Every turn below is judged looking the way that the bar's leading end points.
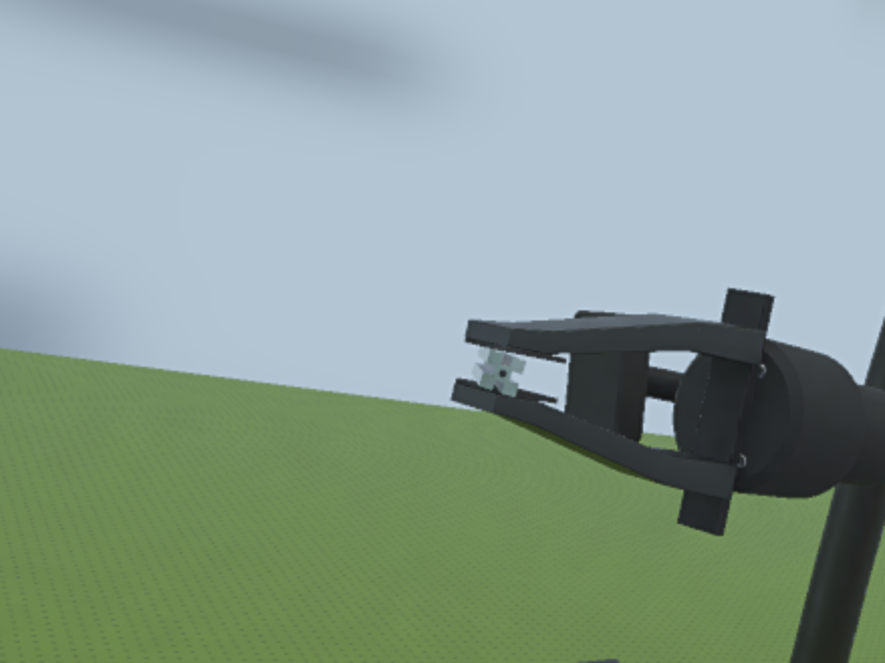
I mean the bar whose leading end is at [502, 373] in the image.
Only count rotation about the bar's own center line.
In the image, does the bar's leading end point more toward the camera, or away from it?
toward
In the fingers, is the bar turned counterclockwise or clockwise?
counterclockwise
